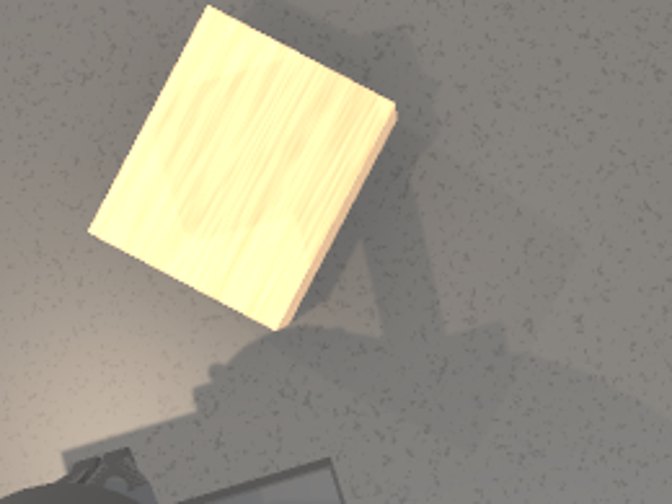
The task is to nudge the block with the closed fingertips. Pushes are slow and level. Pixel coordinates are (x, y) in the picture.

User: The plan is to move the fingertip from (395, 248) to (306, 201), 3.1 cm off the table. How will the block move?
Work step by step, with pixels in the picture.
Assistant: In the picture, it goes mostly left.
The center of mass is at (250, 172). Projected to the push's height, it's at (246, 170).
The push's line passes through the center of mass.
Pushing left, through the center of mass, slides it with almost no turn.
Answer: It slides along with almost no turn.
